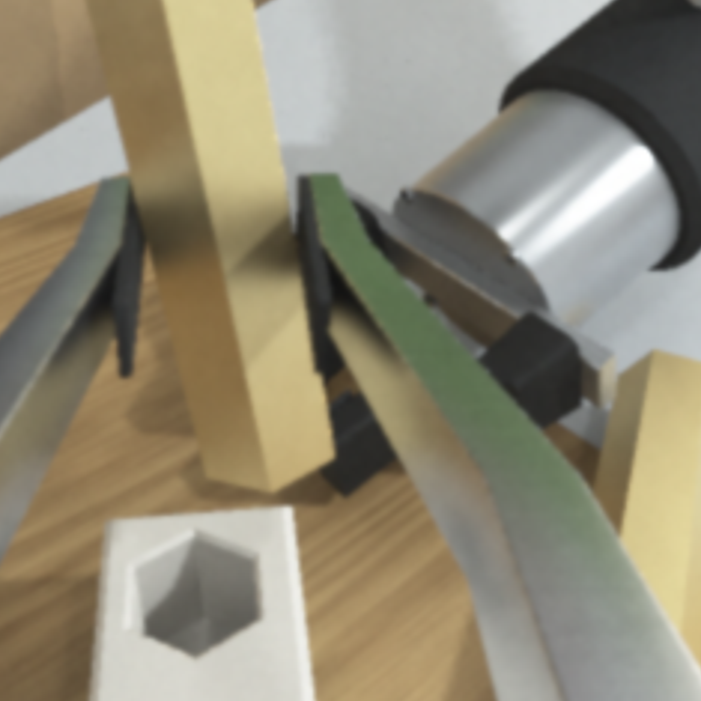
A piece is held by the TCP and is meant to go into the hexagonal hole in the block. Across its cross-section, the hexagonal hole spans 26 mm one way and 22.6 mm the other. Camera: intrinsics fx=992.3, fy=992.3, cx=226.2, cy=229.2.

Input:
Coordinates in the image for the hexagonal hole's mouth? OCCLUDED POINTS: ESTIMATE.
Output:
(193, 590)
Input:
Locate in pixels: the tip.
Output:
(268, 444)
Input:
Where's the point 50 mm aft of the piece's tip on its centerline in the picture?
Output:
(212, 185)
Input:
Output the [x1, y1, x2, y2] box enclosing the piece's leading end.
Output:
[206, 403, 333, 490]
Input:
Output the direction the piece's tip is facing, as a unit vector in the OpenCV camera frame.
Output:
[0.19, 0.89, 0.42]
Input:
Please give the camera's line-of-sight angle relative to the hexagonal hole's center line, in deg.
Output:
38 degrees
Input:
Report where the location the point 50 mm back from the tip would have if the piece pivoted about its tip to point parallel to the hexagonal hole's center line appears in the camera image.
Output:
(253, 200)
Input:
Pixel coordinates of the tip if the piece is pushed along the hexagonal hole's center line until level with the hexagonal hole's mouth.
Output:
(274, 539)
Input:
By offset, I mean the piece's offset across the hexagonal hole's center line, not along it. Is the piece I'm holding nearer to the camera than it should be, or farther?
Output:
It's farther than it should be.
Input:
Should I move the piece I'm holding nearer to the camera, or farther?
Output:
I should move it nearer.
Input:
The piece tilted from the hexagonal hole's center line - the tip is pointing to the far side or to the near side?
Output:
near side
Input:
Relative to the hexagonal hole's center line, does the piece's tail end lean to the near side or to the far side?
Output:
far side
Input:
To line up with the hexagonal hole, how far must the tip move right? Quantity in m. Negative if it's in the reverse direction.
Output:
-0.016
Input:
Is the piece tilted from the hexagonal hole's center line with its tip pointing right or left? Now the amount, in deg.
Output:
right, 7 degrees
